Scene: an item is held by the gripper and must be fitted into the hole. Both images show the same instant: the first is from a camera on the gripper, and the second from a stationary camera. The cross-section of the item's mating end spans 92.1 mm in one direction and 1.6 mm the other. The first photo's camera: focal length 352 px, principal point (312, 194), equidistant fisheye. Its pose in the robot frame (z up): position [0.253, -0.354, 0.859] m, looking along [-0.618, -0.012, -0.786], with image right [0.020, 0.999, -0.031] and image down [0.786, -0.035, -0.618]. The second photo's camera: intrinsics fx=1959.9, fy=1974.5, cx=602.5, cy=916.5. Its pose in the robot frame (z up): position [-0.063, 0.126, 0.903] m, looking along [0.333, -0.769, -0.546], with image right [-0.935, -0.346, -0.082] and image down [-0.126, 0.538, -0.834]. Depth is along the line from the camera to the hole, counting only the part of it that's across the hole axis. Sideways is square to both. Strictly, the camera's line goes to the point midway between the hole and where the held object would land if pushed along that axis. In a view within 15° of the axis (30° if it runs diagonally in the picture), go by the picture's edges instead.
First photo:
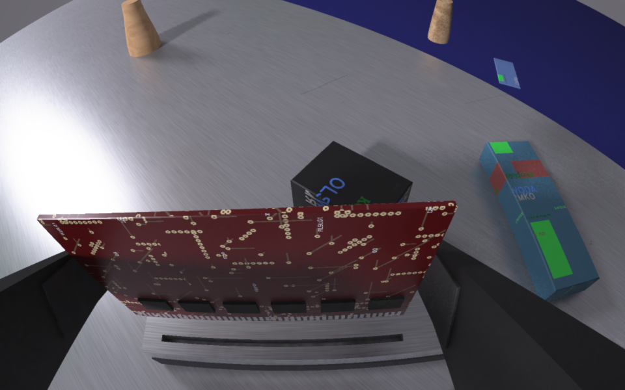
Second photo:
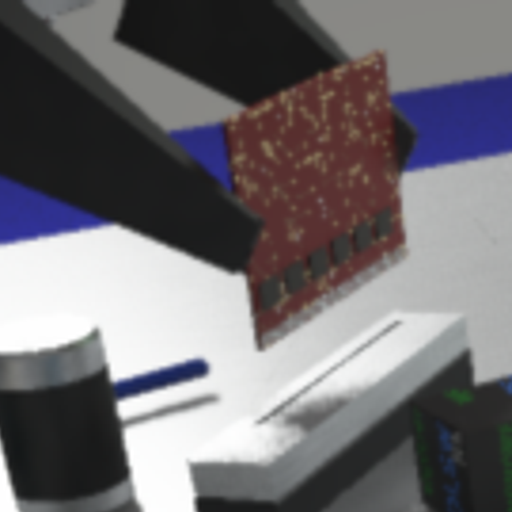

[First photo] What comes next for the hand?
Shift the item 0.9 mm right and 4.5 mm closer to the camera. Then slide it straight in.
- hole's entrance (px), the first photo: (277, 343)
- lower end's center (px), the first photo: (262, 318)
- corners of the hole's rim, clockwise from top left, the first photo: (164, 334), (399, 334), (400, 341), (163, 341)
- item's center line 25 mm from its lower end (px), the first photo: (247, 287)
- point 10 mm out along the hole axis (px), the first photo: (274, 336)
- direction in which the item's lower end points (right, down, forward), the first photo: [0.04, 0.64, 0.77]
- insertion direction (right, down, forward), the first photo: [0.03, 0.62, 0.79]
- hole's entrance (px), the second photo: (331, 370)
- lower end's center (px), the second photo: (336, 301)
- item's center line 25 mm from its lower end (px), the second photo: (325, 211)
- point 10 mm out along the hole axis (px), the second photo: (326, 335)
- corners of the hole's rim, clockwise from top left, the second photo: (251, 424), (394, 321), (402, 322), (260, 425)
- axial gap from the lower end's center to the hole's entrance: 18.9 mm
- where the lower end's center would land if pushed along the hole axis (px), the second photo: (347, 367)
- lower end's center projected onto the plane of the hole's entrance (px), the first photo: (270, 334)
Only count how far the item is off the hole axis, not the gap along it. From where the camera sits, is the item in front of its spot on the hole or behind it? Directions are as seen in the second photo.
behind
